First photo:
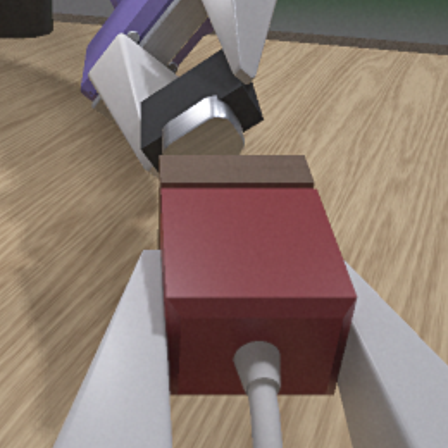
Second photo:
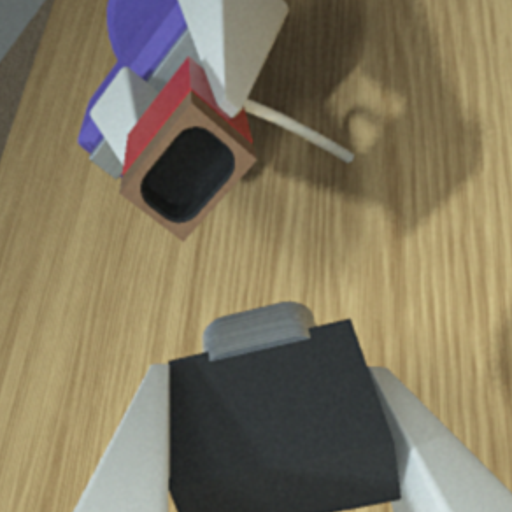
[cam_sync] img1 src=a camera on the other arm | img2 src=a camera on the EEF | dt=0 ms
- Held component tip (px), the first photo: (203, 150)
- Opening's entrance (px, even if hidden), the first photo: (227, 201)
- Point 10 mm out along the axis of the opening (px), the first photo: (223, 174)
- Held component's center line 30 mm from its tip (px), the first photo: (196, 101)
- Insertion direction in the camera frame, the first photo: [0.00, 0.62, -0.78]
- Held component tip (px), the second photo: (260, 338)
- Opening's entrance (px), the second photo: (187, 176)
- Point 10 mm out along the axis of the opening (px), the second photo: (188, 194)
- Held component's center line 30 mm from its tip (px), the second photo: (278, 450)
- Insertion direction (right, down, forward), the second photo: [-0.03, -0.62, 0.78]
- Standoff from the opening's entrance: 50.4 mm
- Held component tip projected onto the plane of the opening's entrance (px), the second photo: (240, 219)
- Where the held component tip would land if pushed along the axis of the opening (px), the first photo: (221, 270)
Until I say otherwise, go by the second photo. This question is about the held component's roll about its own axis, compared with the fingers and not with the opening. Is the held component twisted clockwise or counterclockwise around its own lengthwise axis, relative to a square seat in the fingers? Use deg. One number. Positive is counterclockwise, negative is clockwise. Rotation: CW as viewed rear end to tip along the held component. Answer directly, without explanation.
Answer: 16.7
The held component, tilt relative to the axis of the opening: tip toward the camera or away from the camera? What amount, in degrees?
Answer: Toward, 0.4 deg
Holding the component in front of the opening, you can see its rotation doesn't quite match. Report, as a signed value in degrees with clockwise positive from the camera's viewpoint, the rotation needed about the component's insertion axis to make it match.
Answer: -35.0 degrees
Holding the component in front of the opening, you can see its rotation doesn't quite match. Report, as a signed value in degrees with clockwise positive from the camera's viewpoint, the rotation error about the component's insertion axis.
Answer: +35.0 degrees
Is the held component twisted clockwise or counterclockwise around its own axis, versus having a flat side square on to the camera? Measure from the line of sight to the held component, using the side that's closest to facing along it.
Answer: Counterclockwise
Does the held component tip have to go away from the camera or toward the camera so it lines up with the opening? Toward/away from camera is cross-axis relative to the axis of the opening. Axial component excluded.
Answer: Toward
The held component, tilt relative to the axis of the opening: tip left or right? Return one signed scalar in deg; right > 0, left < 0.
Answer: 0.0
